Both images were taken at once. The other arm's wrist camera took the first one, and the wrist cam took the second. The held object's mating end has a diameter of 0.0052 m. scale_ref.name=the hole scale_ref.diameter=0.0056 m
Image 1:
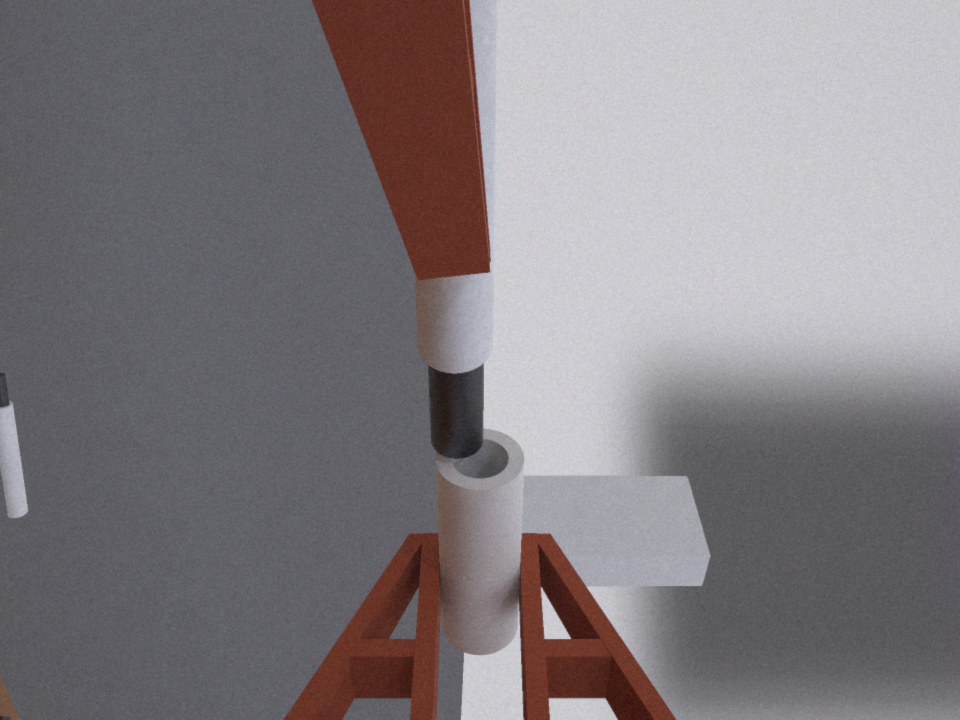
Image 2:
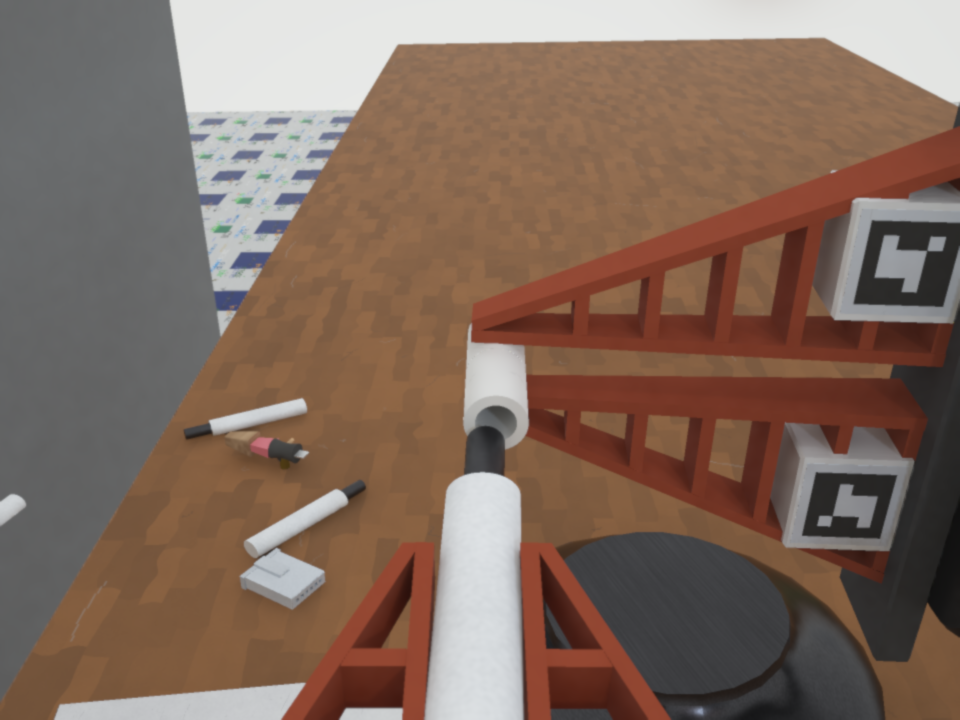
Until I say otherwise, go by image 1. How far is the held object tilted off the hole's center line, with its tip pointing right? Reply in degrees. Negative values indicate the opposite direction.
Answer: 0.0
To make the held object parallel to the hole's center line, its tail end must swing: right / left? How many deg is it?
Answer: 0.0 deg
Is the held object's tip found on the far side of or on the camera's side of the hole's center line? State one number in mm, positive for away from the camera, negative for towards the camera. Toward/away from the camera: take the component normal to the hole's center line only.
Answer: 1.4
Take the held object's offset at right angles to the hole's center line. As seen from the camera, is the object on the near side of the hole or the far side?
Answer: far
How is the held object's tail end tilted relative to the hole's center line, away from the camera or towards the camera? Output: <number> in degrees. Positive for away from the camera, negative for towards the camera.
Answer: 0.9
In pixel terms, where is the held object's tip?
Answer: x=457, y=441
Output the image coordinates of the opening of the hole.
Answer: x=480, y=458
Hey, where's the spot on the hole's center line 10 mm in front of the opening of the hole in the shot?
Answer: x=480, y=378
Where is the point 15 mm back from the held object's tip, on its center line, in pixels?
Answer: x=455, y=315
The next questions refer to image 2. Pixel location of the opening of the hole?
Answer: x=496, y=423
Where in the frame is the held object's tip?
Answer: x=485, y=441
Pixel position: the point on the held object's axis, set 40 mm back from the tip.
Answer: x=475, y=668
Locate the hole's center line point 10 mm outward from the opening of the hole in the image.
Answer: x=496, y=466
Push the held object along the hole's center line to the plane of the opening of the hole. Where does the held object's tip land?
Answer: x=485, y=437
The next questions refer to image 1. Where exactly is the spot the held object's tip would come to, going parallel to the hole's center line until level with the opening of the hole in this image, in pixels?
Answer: x=457, y=448
